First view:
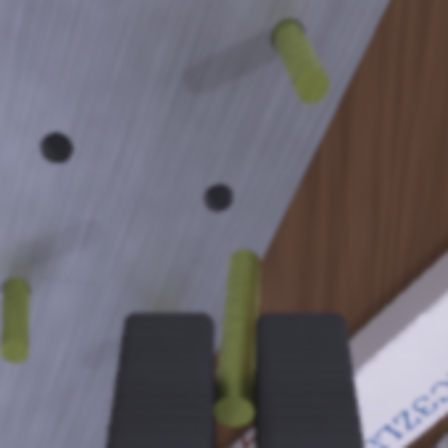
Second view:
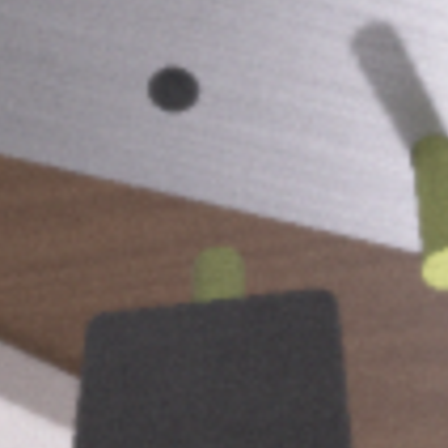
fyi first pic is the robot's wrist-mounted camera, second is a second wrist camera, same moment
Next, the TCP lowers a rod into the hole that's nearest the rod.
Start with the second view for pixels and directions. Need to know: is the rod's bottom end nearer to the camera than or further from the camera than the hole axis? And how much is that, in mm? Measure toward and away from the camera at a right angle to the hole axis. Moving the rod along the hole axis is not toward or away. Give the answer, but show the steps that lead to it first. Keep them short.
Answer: The second view: tip at (219, 271), hole at (173, 90)
The first view: tip at (244, 263), hole at (218, 198)
Let g be the gap along the axis, d the offset away from the second view's camera, and s the offset to the right in the second view
s ≈ 4.6 mm
In the second view it looks 13.5 mm out along the axis: 0.56 g + 0.82 d - 0.02 s = 13.5
In the first view it looks 1.0 mm across the axis (right is positive): 0.91 d + 0.41 s = 1.0
Solving: g = 25.7 mm, d = -1.0 mm
Answer: 1.0 mm nearer
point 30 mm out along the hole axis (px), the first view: (250, 312)
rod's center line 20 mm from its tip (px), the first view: (237, 355)
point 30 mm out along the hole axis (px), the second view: (160, 316)
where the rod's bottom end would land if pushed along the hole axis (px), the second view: (224, 84)
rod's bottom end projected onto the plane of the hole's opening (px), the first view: (217, 170)
